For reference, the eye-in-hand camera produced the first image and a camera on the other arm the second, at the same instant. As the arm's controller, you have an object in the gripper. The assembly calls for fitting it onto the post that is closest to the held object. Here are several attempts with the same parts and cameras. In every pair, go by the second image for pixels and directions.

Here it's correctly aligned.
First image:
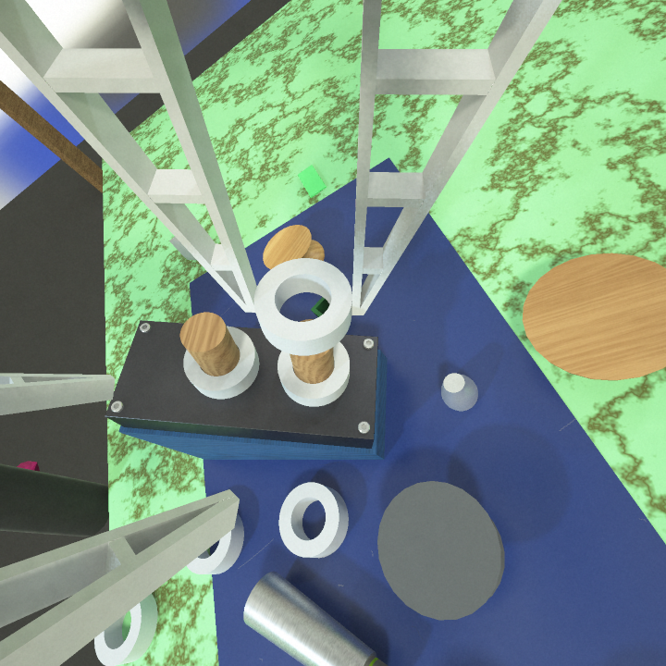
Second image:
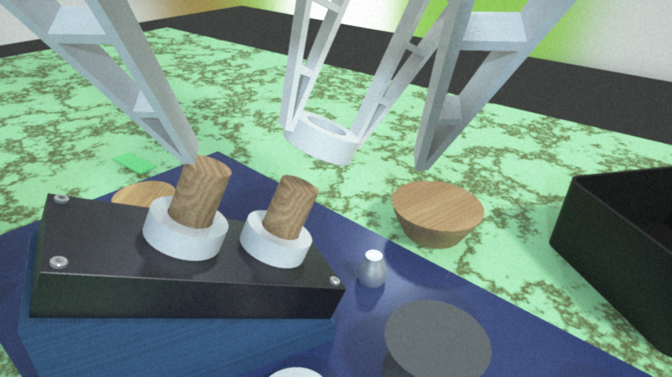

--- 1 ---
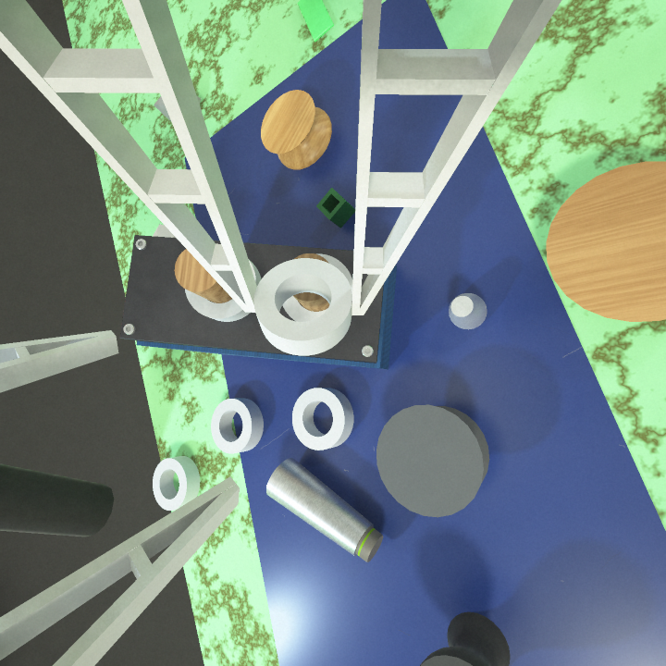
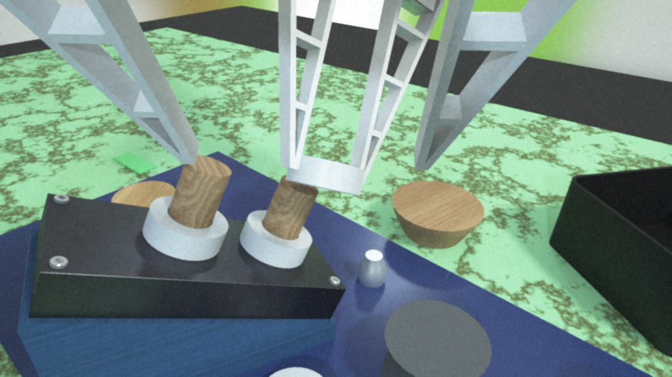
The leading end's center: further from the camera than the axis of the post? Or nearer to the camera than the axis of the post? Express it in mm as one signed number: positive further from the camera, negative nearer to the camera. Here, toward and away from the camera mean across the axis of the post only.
-13.6
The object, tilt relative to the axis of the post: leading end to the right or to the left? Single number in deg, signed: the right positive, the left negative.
12
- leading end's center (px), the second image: (322,188)
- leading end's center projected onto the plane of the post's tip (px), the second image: (316,201)
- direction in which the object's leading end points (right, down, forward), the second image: [-0.21, 0.98, -0.02]

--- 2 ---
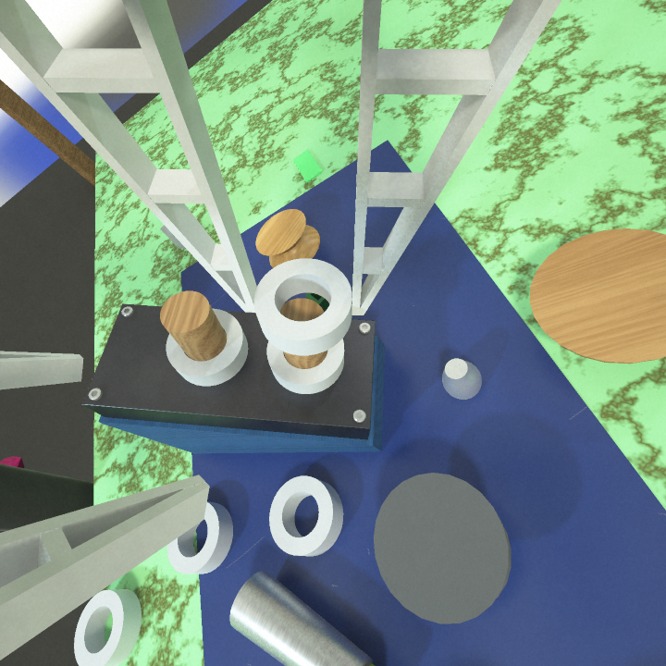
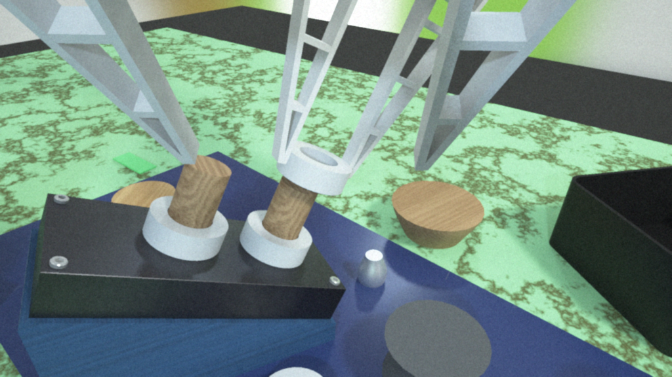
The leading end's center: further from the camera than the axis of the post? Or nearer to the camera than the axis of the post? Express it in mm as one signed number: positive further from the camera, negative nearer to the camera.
1.0
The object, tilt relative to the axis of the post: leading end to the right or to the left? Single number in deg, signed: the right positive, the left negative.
1
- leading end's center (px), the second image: (309,177)
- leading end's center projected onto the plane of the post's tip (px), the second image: (305,186)
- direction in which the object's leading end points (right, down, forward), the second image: [-0.40, 0.87, 0.30]

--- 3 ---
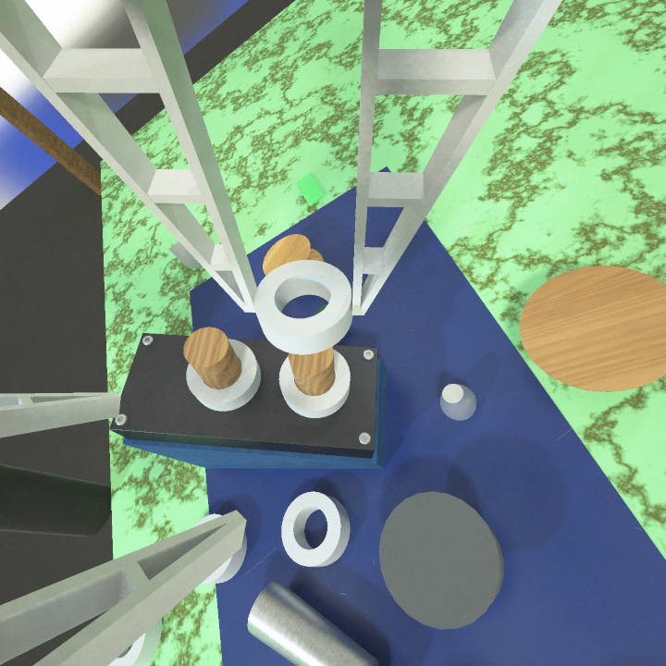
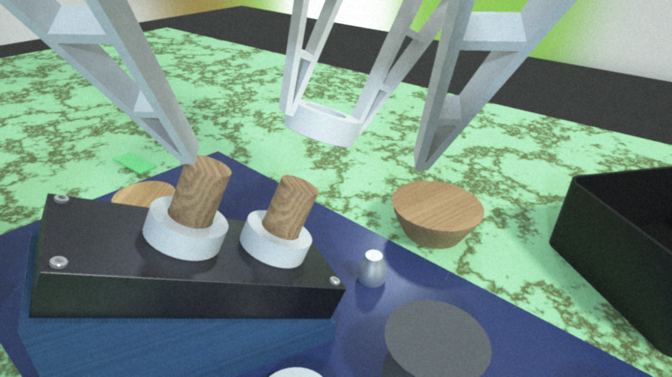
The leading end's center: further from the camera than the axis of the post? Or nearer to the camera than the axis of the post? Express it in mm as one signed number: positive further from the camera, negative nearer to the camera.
3.1
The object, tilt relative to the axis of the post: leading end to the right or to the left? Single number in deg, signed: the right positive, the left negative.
6
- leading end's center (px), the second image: (318,134)
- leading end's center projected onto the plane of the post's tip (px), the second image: (297,181)
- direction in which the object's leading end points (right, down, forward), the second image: [-0.32, 0.91, 0.27]
